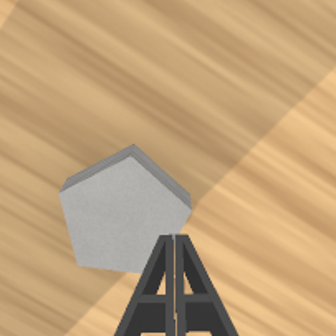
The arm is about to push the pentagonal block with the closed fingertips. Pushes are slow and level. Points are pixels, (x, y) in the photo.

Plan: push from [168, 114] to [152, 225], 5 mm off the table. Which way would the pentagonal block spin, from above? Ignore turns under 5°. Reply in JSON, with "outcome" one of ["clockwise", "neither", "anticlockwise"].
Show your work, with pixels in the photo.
In the photo, it goes mostly down.
The center of mass is at [124, 212].
The push's line passes right of the center of mass.
Pushing down, right of the center of mass, turns it clockwise.
Answer: {"outcome": "clockwise"}
